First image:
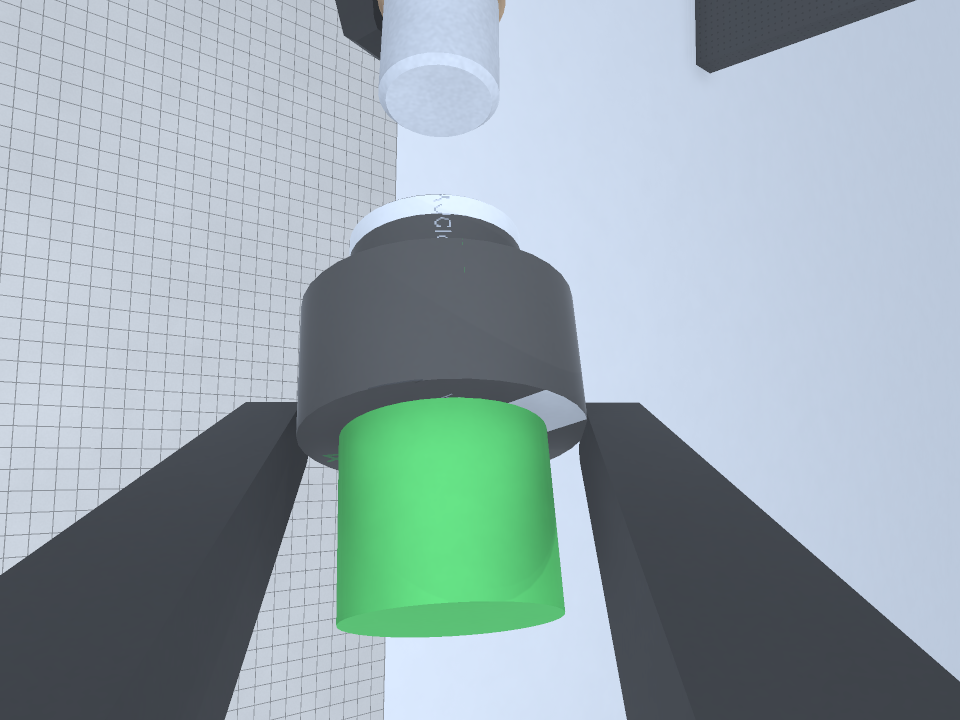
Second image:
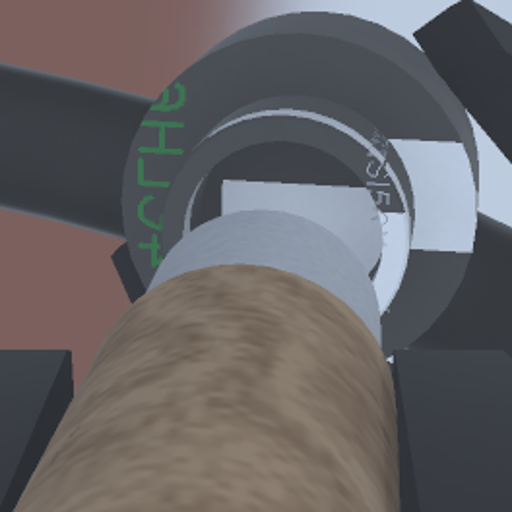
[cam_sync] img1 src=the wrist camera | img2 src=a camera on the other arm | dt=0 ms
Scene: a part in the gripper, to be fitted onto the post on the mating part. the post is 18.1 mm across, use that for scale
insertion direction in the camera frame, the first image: [0.00, -0.92, 0.39]
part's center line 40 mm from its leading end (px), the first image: [447, 534]
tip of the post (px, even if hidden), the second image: [263, 319]
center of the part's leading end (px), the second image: [282, 239]
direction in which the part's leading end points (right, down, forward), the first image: [-0.06, -0.90, 0.43]
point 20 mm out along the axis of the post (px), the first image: [435, 217]
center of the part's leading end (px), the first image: [435, 244]
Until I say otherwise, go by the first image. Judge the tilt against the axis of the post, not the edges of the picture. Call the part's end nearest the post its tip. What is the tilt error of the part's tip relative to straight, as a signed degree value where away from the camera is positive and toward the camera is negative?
+2.5°
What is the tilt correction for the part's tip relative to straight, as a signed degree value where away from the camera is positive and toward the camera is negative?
-2.5°
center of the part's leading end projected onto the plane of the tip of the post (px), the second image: [263, 319]
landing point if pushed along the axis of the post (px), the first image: [439, 102]
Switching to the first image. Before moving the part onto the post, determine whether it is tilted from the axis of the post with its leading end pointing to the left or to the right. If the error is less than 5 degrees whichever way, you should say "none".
none
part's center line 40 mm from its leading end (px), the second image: [327, 150]
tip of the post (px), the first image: [438, 103]
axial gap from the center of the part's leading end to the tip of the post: 24.4 mm
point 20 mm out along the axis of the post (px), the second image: [279, 251]
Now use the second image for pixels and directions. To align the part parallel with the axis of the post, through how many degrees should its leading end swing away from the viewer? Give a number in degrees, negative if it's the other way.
-1.2
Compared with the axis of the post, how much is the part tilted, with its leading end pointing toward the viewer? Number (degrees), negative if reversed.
-1.2
